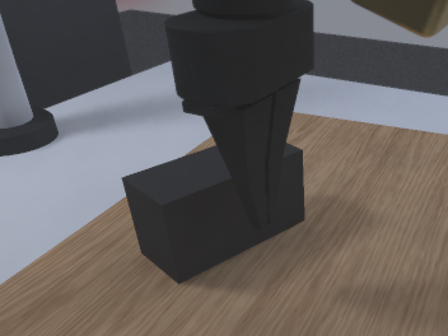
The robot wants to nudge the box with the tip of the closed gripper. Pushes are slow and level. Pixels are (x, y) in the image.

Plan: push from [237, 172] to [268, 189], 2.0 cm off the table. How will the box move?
It slides, and turns clockwise by about 25° (seen from above).
